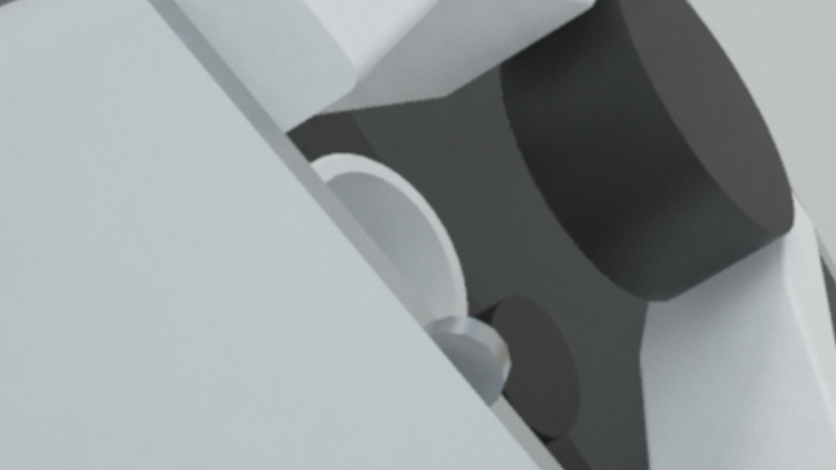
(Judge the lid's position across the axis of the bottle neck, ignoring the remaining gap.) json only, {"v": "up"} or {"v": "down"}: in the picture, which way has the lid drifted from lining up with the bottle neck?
{"v": "down"}

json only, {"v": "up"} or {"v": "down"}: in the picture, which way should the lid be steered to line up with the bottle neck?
{"v": "up"}

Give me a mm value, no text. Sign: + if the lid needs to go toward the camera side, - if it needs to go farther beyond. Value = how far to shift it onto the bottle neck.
-1

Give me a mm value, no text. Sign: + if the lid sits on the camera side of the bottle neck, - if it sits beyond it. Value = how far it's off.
1
